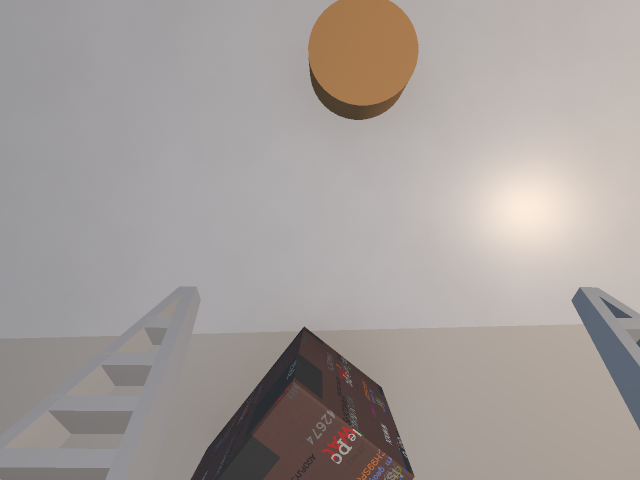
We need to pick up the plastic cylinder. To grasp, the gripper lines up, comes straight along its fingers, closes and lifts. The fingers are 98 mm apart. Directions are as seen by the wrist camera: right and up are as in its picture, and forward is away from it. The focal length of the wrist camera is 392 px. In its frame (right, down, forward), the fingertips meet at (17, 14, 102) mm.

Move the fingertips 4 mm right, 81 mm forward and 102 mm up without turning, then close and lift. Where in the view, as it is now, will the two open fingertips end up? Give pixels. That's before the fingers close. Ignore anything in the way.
(260, 52) and (470, 51)

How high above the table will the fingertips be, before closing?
18 mm

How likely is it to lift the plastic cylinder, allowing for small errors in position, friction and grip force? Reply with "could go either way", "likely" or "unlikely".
likely
